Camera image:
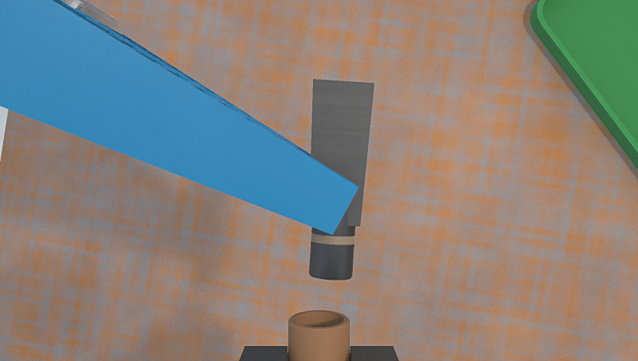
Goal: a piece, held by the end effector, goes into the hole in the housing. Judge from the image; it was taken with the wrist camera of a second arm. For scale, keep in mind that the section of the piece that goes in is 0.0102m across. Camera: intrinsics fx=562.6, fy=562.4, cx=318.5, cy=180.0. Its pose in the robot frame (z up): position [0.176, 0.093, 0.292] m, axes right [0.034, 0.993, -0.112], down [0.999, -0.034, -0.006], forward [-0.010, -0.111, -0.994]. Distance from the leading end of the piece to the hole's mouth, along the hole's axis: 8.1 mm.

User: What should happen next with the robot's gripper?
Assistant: Tilt the piece's tail end 4° left and 4° towards the camera, pivoting on its tip. Move the piece 3 mm left and 6 mm towards the camera. Then slide it straight in.
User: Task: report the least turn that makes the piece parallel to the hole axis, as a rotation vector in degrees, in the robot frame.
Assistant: [0, 4, 3]
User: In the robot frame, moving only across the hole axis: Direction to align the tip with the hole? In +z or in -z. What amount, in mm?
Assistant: 7 mm +z
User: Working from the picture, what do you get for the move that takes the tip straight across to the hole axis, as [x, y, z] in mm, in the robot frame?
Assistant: [0.4, -2.0, 6.5]
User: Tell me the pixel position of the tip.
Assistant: (330, 276)
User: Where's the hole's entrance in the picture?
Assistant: (319, 318)
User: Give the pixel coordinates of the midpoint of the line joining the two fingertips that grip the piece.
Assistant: (343, 206)
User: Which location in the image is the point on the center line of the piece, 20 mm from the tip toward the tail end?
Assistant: (335, 190)
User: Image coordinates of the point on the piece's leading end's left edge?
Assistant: (309, 275)
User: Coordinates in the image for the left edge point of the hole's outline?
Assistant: (293, 318)
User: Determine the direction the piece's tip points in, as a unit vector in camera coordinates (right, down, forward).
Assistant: [-0.06, 1.00, 0.00]
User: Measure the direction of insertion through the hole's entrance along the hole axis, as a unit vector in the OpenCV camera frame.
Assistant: [0.00, 1.00, 0.07]
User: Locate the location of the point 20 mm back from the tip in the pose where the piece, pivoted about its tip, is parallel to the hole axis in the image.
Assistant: (330, 191)
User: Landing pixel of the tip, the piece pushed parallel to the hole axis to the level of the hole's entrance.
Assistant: (330, 310)
